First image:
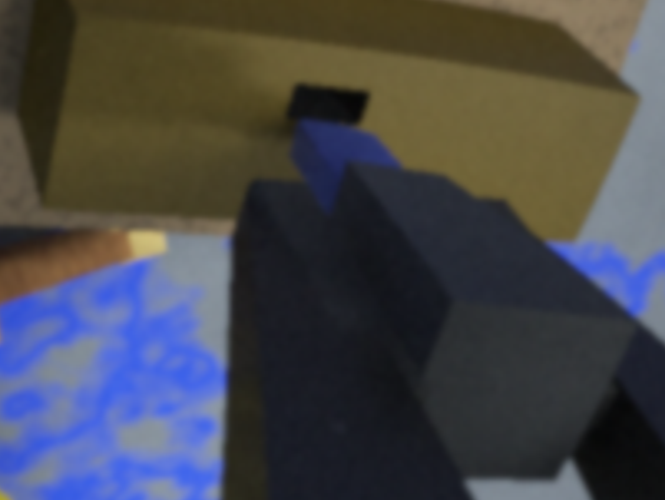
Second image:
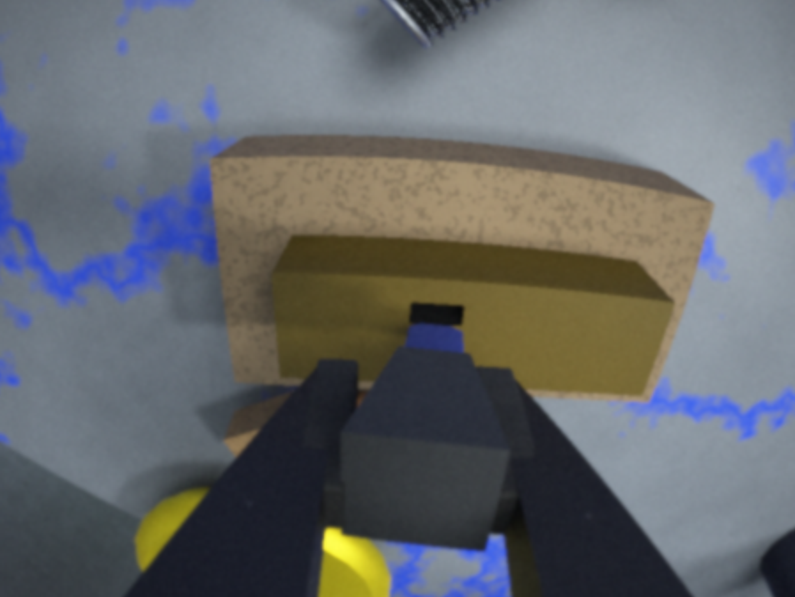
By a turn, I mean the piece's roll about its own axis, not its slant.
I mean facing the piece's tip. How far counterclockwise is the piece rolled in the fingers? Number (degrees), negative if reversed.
0
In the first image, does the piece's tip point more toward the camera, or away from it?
Away
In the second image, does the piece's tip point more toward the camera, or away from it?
Away
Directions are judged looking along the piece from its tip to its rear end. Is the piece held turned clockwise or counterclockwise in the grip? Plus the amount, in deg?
0°
